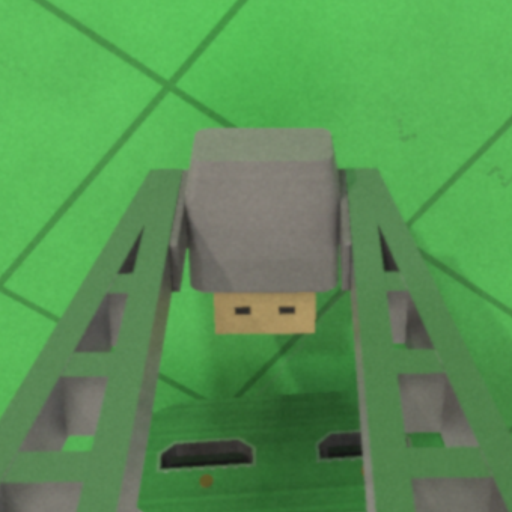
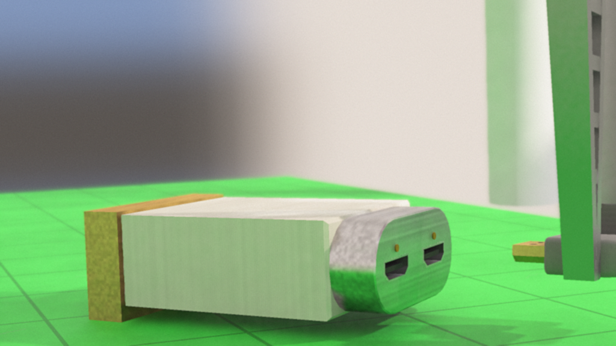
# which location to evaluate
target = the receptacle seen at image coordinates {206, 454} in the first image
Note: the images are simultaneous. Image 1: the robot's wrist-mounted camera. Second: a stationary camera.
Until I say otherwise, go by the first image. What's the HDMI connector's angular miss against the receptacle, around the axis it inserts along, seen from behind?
3.7 degrees clockwise
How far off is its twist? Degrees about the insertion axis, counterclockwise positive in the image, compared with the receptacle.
-3.7
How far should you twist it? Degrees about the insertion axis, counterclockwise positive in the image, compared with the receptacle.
+3.7
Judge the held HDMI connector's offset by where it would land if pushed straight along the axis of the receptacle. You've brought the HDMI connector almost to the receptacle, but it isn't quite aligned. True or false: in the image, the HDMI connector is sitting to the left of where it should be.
False
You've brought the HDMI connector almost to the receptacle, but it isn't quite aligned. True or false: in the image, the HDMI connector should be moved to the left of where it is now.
True
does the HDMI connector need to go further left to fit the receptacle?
yes
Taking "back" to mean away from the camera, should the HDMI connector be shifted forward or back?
back
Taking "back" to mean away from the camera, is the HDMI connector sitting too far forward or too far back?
too far forward
